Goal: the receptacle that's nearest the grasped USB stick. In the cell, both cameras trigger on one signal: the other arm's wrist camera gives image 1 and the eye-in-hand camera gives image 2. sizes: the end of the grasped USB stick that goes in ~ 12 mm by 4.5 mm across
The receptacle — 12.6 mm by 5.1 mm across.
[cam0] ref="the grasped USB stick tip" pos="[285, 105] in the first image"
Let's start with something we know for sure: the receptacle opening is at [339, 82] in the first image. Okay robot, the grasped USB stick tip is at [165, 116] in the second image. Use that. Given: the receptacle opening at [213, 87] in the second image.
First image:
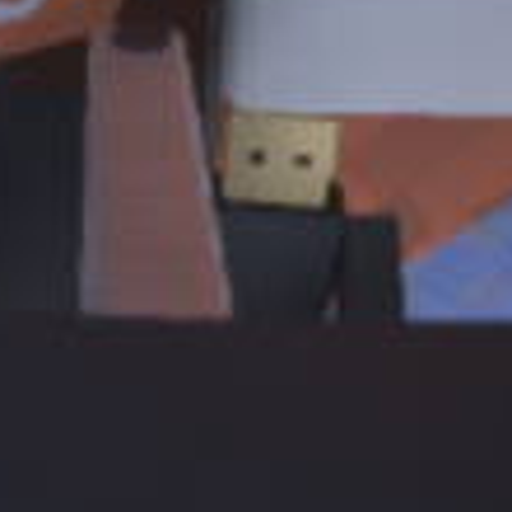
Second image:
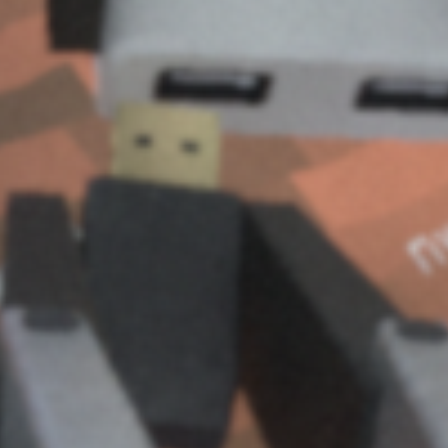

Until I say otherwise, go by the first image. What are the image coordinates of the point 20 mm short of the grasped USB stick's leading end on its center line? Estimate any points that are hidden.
[263, 247]

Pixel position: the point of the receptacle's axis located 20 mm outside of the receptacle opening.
[329, 226]

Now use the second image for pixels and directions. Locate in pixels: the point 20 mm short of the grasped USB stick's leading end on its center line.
[158, 262]

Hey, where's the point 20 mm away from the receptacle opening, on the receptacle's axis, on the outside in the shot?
[226, 233]

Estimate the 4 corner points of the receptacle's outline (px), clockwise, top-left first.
[162, 71], [269, 76], [261, 102], [157, 98]

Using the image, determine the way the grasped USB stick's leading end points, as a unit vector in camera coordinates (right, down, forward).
[0.14, -0.83, 0.54]

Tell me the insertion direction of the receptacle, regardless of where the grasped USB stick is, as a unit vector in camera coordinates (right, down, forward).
[0.04, -0.85, 0.52]

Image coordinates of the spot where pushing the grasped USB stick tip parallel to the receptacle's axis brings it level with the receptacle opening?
[163, 90]

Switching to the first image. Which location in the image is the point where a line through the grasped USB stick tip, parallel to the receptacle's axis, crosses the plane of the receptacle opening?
[287, 76]

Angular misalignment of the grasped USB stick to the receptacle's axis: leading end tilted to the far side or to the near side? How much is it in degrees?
2° to the far side

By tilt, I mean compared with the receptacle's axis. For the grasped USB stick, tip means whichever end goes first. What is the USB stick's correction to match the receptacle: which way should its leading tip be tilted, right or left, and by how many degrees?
Left, 5 degrees

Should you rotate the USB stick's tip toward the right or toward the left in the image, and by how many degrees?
Toward the left, 5°
